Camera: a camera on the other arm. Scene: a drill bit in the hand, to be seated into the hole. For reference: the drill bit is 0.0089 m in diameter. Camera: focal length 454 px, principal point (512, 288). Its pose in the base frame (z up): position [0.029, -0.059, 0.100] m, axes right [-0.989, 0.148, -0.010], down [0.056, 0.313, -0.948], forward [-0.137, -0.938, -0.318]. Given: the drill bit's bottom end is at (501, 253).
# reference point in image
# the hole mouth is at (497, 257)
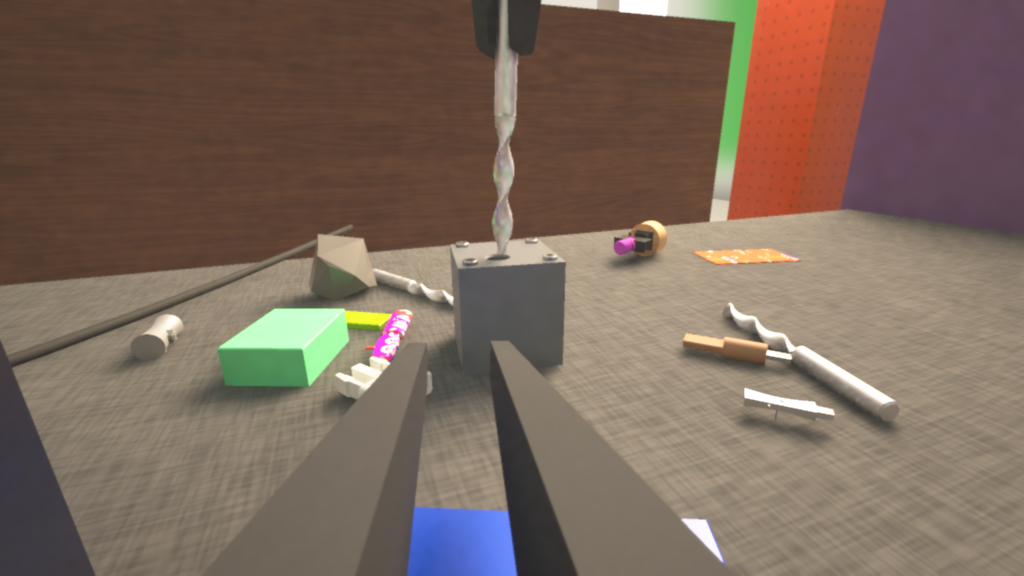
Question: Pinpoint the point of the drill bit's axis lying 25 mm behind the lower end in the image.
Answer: (503, 195)
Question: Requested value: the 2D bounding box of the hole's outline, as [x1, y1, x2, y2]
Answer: [486, 254, 508, 260]
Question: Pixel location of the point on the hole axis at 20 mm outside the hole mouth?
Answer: (496, 212)
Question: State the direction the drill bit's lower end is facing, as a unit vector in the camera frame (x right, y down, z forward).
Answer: [-0.03, 0.98, 0.19]
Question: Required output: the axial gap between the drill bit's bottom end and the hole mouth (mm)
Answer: 2.0
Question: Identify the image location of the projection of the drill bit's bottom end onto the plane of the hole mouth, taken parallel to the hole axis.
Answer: (501, 257)
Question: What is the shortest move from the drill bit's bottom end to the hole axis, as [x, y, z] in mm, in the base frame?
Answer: [1.9, -1.4, 0.0]
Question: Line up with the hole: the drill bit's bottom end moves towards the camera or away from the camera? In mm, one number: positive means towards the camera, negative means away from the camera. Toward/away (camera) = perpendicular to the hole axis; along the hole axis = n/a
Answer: -1.2
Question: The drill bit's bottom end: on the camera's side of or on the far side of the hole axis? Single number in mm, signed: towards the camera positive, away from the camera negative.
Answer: 1.2
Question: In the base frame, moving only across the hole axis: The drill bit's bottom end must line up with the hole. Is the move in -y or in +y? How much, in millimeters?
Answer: 1.4 mm -y
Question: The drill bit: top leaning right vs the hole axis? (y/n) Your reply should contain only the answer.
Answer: Yes
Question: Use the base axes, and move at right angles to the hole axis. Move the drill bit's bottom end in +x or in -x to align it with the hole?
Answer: +x
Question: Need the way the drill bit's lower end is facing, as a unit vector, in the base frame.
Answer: [0.06, 0.12, -0.99]
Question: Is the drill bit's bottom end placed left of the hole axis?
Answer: No
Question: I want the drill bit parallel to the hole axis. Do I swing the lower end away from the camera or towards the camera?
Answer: Away
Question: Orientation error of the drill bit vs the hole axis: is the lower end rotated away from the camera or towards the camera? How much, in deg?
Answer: 7.2 degrees towards
